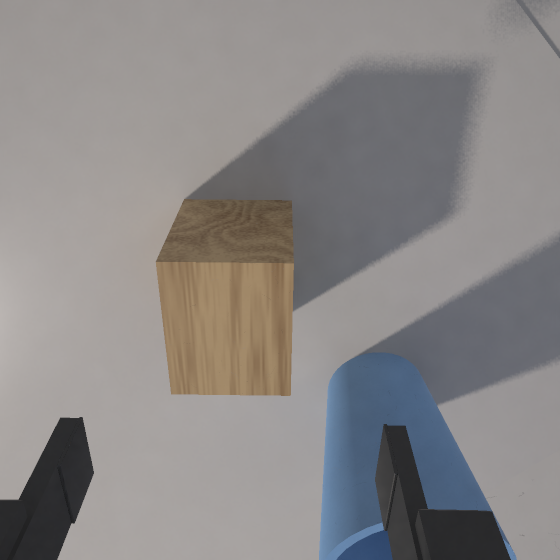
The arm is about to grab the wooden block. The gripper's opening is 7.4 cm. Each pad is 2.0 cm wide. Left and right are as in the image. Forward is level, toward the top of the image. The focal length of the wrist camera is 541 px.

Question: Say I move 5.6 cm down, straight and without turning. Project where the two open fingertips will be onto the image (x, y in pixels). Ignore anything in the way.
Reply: [140, 322] and [354, 327]

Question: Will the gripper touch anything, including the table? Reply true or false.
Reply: false

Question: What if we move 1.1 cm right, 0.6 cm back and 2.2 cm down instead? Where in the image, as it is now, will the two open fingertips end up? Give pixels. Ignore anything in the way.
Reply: [152, 404] and [403, 410]

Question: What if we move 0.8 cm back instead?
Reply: [93, 467] and [376, 473]

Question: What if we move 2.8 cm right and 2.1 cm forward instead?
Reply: [190, 382] and [503, 390]

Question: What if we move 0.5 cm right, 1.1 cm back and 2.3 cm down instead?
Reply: [136, 413] and [380, 419]

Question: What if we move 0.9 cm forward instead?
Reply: [82, 417] and [382, 424]

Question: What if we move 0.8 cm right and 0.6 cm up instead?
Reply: [114, 463] and [415, 470]

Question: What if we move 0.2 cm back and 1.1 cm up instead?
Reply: [75, 486] and [385, 493]
